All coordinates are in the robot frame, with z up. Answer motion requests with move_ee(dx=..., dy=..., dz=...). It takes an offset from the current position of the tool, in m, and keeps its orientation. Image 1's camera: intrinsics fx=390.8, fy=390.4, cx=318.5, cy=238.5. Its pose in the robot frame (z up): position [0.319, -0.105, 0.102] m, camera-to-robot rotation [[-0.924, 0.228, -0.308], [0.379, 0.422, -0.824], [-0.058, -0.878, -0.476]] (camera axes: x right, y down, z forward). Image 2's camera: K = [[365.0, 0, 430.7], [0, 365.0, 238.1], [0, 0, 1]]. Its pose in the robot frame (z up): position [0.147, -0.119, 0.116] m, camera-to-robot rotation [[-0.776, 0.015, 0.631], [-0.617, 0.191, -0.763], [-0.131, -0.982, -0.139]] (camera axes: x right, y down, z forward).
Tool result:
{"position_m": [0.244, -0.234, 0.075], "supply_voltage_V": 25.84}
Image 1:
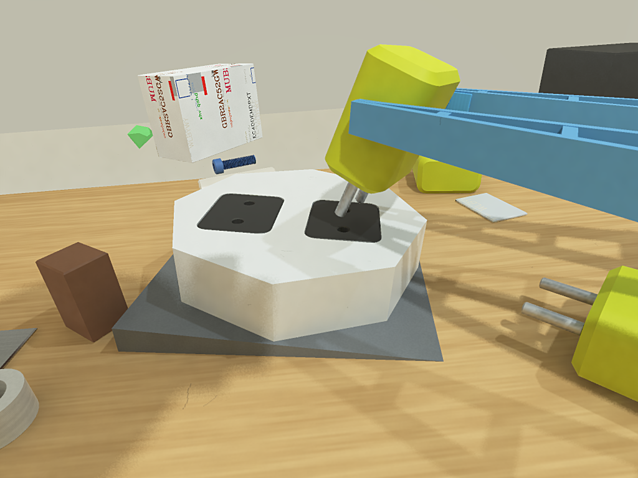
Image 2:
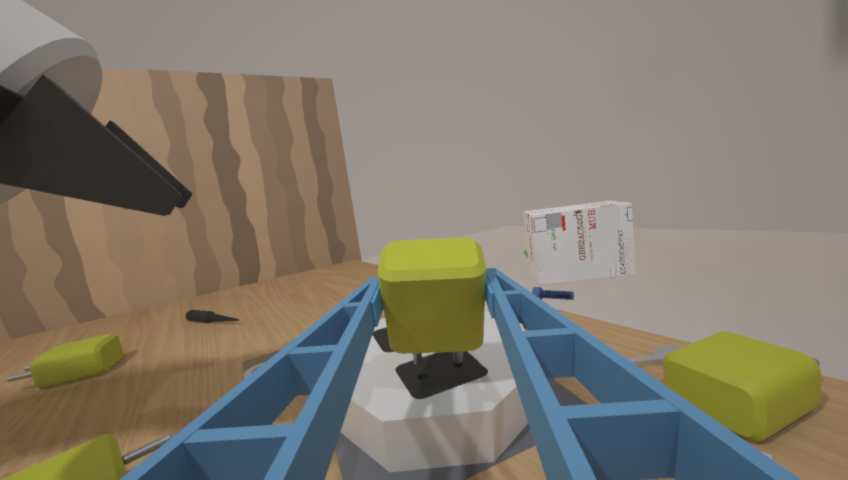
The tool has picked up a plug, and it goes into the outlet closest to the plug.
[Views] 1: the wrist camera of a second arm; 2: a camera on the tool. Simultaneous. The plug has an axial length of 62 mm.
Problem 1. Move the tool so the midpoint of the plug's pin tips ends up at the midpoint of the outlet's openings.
move_ee(dx=0.002, dy=-0.003, dz=-0.006)
